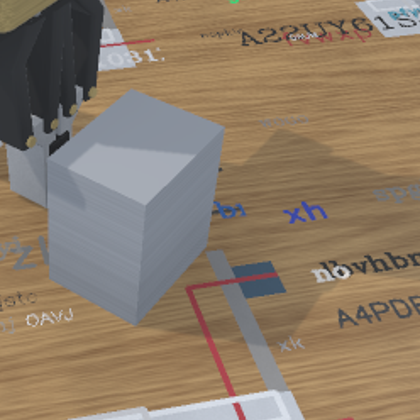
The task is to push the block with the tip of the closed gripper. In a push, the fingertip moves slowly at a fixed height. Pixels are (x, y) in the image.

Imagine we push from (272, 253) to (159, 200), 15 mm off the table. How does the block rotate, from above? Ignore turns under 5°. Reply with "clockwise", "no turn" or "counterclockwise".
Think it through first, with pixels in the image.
In the image, it goes mostly left.
The center of mass is at (133, 206). Projected to the push's height, it's at (131, 237).
The push's line passes above the center of mass.
Pushing left, above the center of mass, turns it counterclockwise.
Answer: counterclockwise
